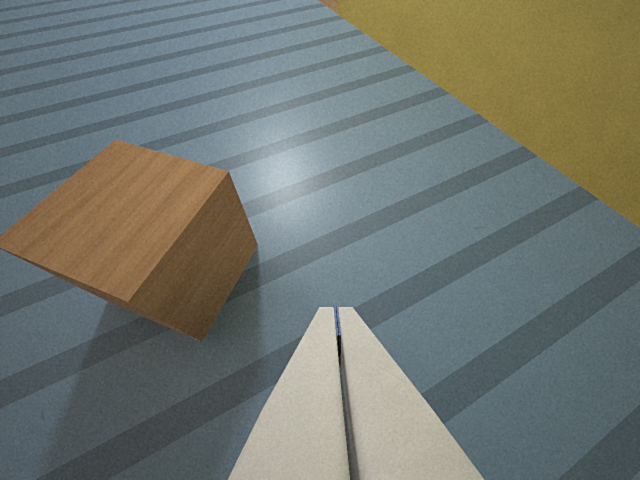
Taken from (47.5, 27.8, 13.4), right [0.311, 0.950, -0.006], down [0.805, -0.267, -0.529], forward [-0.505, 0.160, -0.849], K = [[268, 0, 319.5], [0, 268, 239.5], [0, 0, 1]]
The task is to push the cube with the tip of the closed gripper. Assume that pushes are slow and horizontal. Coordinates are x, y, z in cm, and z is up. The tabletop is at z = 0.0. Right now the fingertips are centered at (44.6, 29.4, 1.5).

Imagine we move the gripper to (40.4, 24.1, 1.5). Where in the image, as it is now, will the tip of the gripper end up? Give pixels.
(202, 270)

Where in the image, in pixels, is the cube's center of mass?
(160, 244)

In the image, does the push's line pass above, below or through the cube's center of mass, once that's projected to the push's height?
Through it

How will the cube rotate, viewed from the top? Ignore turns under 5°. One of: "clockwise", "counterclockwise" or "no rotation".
no rotation
